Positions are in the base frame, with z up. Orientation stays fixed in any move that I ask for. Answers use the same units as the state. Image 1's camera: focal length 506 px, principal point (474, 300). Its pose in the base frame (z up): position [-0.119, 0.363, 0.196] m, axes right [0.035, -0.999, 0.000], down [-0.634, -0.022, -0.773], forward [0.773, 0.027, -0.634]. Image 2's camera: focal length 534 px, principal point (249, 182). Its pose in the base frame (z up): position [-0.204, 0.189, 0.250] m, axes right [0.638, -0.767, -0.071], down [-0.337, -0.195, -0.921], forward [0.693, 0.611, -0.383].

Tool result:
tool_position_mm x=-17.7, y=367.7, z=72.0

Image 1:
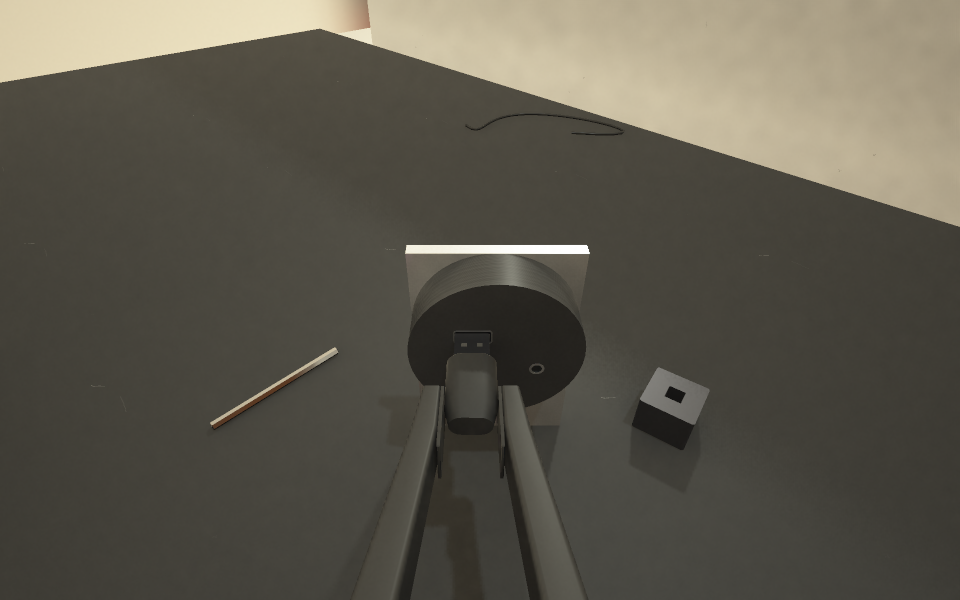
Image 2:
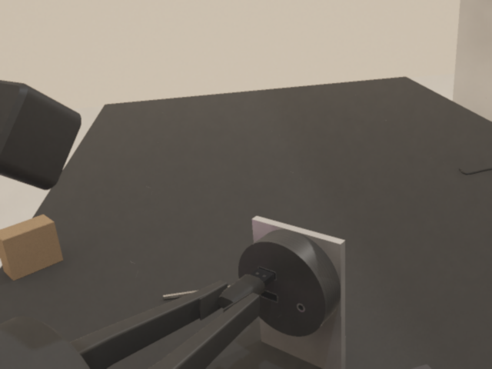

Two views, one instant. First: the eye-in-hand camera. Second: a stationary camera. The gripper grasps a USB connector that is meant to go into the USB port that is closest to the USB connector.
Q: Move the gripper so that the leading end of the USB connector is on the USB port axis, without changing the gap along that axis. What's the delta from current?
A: x=0.0, y=-0.3, z=0.1
